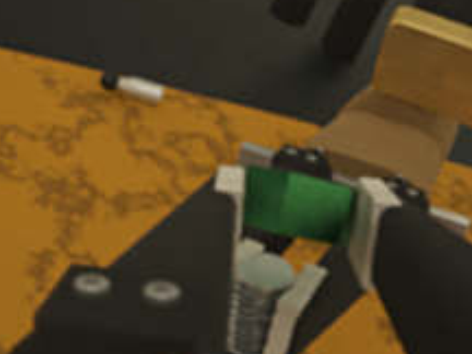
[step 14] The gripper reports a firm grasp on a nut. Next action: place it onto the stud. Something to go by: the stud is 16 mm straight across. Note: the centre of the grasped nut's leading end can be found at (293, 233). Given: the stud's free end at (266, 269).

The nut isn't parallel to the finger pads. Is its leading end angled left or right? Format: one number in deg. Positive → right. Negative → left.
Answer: -9
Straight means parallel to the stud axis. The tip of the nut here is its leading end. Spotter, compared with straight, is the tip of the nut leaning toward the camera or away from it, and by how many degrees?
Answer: Toward the camera, 30°
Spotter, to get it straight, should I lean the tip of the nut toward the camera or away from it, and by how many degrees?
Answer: Away from the camera, 30°
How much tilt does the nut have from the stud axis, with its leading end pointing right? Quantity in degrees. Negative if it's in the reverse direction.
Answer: -1
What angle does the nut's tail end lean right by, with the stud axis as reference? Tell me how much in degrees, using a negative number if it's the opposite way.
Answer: 1
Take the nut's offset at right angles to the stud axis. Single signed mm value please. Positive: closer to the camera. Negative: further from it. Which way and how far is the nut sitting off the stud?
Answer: 4.6
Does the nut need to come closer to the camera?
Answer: No.
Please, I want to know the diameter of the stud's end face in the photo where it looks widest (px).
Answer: 56
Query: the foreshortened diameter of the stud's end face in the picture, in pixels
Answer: 33
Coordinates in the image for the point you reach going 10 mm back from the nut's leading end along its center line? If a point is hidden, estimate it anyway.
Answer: (303, 193)
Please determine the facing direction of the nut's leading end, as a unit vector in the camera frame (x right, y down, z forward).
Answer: [-0.23, 0.97, -0.01]
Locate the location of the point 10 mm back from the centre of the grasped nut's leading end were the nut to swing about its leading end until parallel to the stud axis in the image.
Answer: (301, 198)
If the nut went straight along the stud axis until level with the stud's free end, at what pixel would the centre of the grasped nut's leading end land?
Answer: (281, 283)
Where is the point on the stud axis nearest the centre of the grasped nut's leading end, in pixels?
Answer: (277, 220)
